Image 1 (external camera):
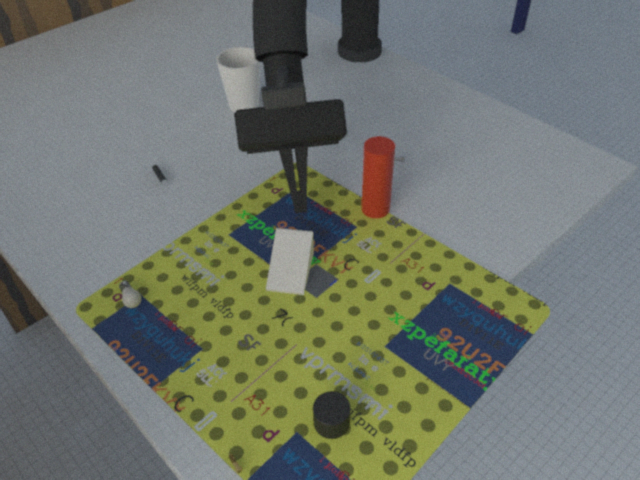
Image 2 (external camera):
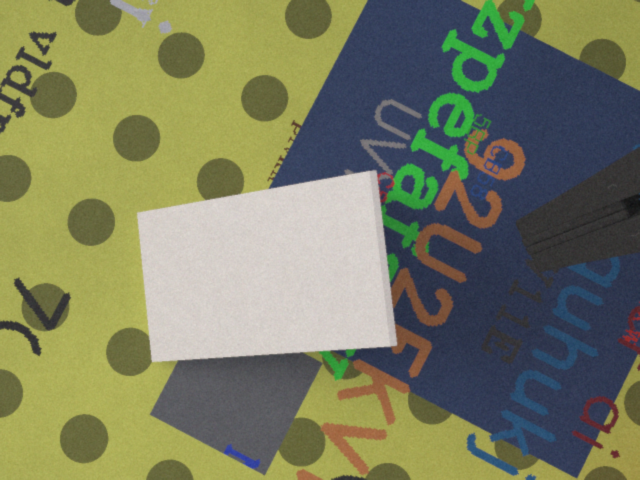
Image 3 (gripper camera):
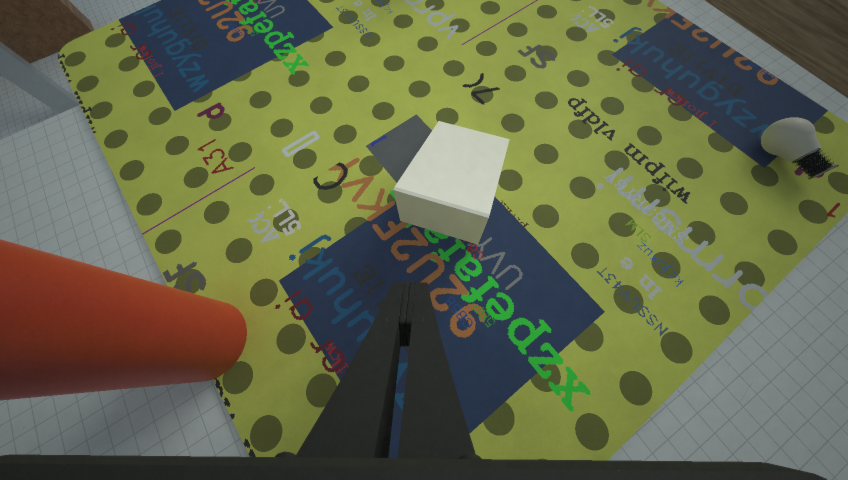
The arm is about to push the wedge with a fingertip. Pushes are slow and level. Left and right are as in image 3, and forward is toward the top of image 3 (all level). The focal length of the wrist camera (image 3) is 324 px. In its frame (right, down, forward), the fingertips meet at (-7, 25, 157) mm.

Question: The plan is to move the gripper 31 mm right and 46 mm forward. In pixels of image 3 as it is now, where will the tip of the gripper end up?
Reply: (470, 205)

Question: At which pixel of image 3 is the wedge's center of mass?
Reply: (453, 183)

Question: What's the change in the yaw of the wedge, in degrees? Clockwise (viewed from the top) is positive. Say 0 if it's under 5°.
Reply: -15
